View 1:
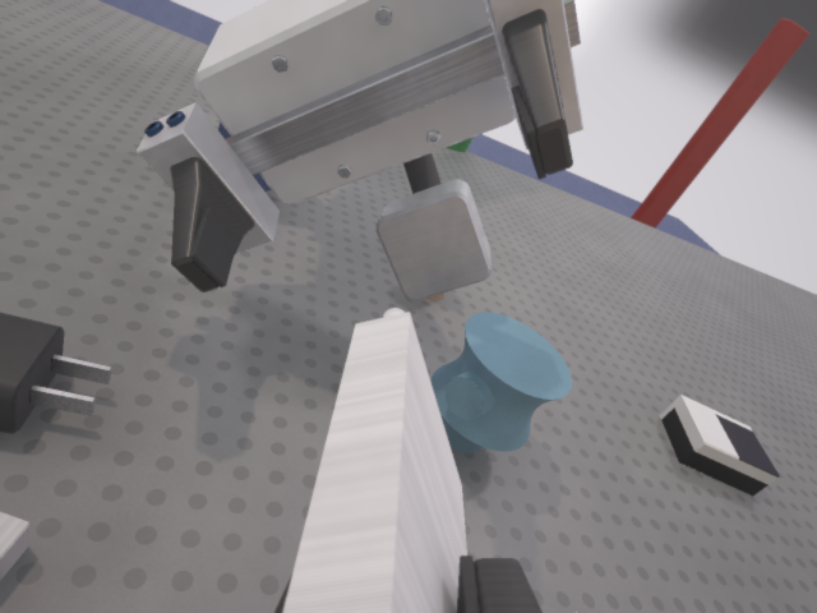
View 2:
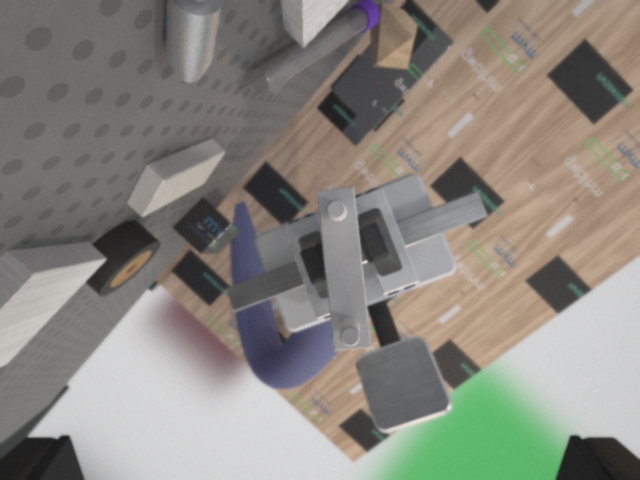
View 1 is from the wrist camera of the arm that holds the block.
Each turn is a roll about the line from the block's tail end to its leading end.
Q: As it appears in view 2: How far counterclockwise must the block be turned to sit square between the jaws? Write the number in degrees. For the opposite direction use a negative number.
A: 15

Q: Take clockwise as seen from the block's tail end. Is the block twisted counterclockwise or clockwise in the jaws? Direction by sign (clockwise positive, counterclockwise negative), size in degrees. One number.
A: -15

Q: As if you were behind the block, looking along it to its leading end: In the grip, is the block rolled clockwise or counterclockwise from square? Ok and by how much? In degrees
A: counterclockwise, 15°

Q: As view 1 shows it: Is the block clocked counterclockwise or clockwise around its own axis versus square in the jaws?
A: counterclockwise

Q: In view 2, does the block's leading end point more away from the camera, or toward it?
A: toward
